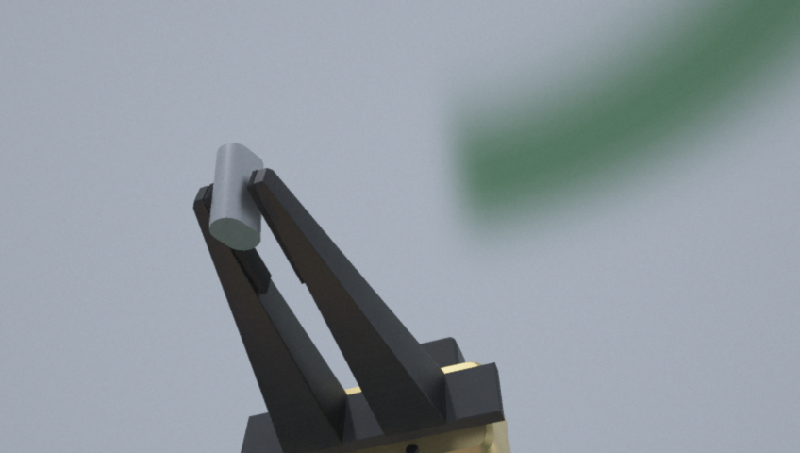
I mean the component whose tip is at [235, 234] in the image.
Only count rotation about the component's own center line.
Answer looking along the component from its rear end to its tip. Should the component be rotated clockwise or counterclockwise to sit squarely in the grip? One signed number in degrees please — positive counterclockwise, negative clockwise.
16

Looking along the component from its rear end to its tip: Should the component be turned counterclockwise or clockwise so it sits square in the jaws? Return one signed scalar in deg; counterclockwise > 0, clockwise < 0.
16
